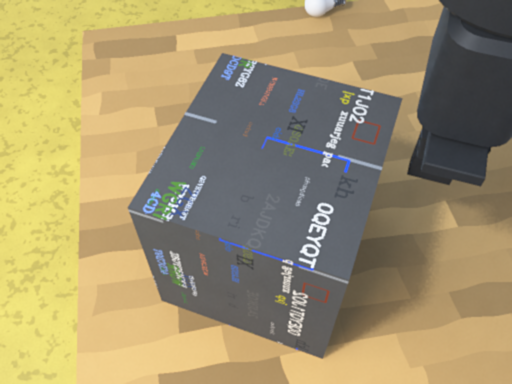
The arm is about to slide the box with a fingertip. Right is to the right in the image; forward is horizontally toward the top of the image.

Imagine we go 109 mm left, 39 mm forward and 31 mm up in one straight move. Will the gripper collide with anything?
Yes.
